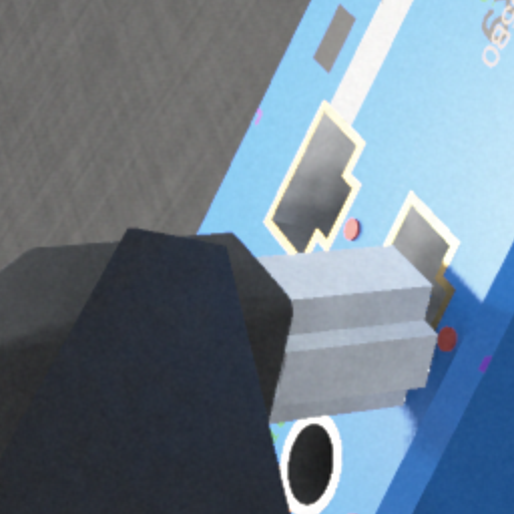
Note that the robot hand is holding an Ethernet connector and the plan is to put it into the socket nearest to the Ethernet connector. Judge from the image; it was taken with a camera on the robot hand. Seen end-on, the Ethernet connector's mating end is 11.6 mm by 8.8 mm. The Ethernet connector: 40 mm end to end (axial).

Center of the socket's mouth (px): [401, 284]
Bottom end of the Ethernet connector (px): [400, 324]
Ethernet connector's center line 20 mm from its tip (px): [194, 347]
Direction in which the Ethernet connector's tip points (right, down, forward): [0.86, 0.06, 0.50]
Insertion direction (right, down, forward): [0.80, 0.32, 0.51]
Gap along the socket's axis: 1.8 mm
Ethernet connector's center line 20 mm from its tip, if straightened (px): [209, 282]
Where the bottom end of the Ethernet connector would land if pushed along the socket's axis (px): [415, 327]
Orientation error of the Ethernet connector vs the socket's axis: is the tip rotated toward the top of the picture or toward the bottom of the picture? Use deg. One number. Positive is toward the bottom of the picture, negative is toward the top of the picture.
-15
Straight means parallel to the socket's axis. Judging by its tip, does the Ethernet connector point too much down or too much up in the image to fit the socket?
up
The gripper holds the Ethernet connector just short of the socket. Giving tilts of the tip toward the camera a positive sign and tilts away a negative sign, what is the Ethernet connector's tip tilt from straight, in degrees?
+4°
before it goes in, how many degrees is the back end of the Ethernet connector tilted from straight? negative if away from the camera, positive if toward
-4°
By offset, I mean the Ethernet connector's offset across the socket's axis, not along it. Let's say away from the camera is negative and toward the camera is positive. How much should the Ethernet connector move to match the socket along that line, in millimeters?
-3.2 mm
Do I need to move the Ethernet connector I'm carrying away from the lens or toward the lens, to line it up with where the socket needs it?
I need to move it away from the lens.
